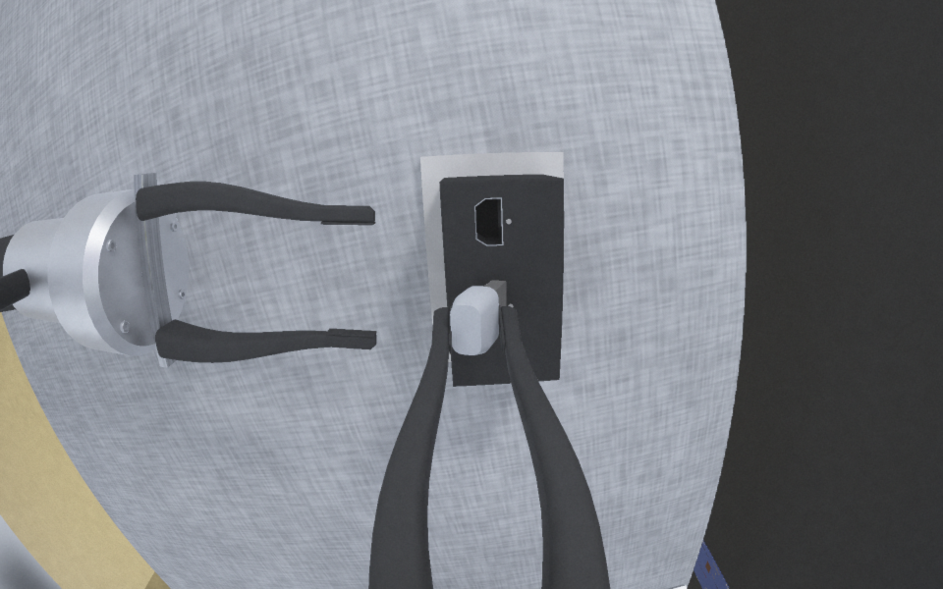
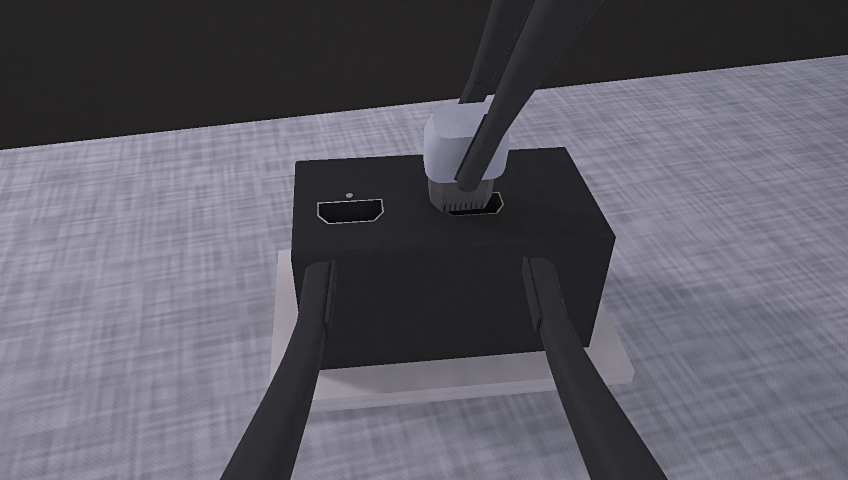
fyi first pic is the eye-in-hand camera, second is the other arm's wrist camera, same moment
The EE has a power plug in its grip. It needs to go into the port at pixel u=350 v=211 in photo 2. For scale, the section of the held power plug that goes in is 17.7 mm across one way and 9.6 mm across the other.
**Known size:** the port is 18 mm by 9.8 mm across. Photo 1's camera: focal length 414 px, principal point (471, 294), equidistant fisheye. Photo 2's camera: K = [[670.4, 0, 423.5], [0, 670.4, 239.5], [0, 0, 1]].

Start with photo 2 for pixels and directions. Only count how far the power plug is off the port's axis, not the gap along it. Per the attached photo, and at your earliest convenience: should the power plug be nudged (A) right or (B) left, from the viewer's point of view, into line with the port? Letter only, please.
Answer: B
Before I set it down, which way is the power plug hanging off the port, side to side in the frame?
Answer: Right
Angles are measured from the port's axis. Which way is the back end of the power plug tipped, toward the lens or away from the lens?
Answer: Toward the lens
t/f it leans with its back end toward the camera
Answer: true
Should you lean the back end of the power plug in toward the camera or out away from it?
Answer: away
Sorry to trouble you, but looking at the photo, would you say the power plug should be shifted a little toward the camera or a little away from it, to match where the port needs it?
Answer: toward
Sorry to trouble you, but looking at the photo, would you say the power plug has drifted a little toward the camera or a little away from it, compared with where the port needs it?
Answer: away
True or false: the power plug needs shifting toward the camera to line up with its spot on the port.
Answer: True
